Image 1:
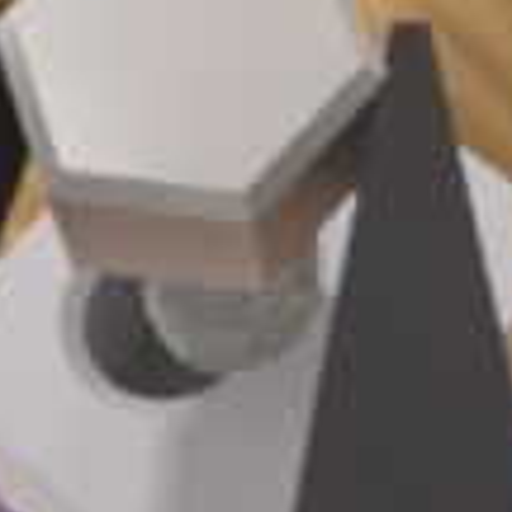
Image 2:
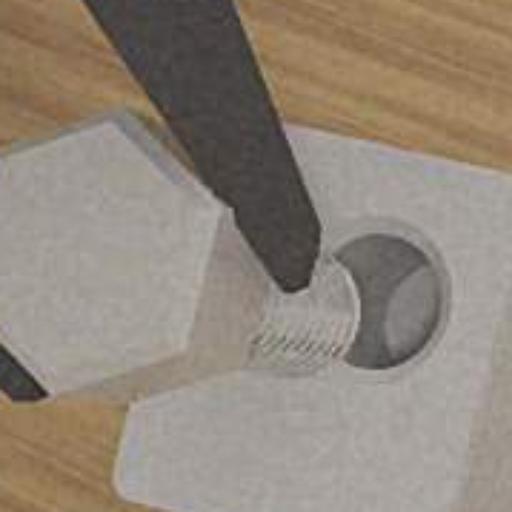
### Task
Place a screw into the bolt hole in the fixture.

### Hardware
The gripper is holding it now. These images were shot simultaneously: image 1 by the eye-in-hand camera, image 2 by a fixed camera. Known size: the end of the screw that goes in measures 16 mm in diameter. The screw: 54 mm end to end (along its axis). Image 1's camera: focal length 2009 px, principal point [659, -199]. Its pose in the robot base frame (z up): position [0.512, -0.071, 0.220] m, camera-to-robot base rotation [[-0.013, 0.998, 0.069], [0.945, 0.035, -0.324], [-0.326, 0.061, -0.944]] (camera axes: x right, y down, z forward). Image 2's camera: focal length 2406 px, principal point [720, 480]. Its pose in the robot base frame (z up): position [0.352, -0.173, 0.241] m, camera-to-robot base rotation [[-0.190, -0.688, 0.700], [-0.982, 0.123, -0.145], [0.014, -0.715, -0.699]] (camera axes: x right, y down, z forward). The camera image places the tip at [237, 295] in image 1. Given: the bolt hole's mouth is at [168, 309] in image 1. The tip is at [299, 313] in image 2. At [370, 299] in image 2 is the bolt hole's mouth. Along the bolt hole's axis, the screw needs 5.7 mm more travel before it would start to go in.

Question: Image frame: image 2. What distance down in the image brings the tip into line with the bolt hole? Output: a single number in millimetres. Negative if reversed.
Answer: -4.1
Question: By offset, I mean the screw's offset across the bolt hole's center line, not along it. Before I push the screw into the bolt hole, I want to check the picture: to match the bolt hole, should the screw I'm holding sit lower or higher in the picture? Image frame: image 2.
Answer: higher
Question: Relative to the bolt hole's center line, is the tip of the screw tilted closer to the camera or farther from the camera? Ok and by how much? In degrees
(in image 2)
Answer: 0.0 deg
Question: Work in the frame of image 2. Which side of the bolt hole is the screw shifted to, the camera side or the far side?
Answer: The far side, 5.5 mm.
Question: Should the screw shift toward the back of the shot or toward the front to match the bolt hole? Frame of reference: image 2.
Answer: Toward the front
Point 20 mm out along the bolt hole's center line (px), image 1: [147, 233]
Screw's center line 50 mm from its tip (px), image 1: [192, 63]
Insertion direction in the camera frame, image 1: [-0.11, 0.55, 0.83]
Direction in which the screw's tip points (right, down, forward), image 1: [-0.11, 0.55, 0.83]
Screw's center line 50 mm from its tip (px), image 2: [97, 253]
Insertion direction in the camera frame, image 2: [0.22, 0.05, 0.97]
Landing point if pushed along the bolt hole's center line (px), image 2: [318, 319]
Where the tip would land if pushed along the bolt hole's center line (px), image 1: [240, 315]
